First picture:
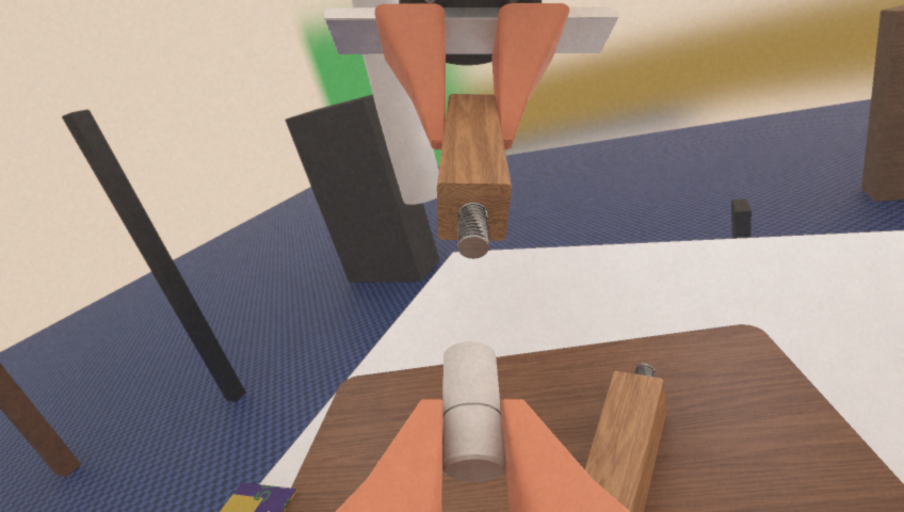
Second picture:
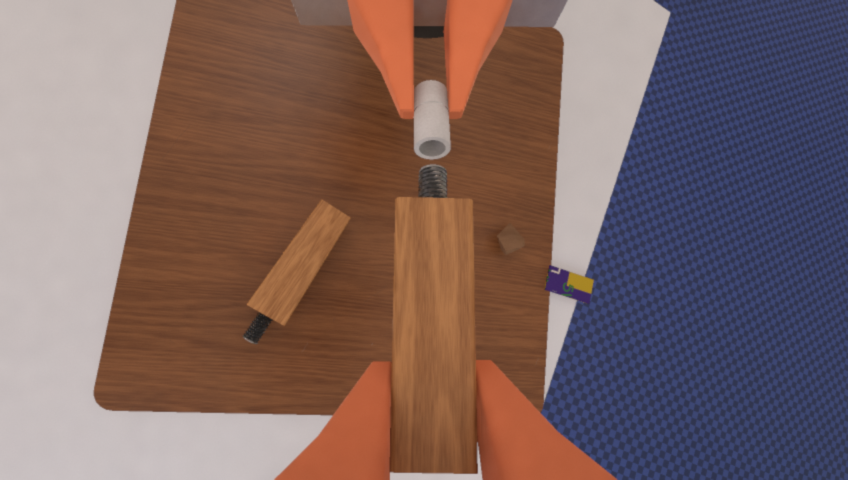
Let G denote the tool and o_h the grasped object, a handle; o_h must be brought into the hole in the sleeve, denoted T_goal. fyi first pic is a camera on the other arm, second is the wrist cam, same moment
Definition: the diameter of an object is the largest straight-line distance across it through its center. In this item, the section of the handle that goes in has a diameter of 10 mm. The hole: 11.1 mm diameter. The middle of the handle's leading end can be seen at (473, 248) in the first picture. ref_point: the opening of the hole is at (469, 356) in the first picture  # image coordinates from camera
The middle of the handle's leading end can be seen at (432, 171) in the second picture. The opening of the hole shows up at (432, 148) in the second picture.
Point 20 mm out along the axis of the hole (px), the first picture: (467, 303)
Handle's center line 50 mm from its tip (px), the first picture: (472, 161)
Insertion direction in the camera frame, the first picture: [0.00, 0.67, -0.74]
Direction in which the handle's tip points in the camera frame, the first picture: [-0.03, 0.66, -0.75]
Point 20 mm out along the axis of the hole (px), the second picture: (433, 189)
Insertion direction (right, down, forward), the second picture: [-0.02, -0.90, 0.44]
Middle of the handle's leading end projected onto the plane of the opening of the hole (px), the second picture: (430, 115)
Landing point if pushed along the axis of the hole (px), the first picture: (477, 313)

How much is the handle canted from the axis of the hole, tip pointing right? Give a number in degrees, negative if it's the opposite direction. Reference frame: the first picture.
-2

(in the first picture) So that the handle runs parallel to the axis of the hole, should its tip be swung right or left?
Right

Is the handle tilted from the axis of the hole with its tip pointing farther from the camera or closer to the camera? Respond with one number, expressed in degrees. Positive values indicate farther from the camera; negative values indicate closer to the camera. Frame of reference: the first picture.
-1

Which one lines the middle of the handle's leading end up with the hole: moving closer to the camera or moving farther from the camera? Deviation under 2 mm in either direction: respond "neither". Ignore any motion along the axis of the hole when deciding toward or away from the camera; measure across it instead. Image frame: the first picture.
Farther

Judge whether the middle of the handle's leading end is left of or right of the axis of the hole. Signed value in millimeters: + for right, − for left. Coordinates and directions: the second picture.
-0.1

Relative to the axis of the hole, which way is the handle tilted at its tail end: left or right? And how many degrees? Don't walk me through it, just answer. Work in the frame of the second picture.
Left, 2°
